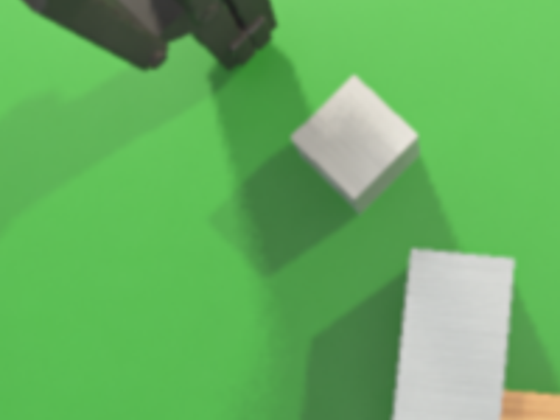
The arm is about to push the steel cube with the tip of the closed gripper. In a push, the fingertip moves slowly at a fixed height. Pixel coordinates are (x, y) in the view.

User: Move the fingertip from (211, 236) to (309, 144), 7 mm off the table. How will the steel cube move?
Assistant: It slides, and turns clockwise by about 25° (seen from above).
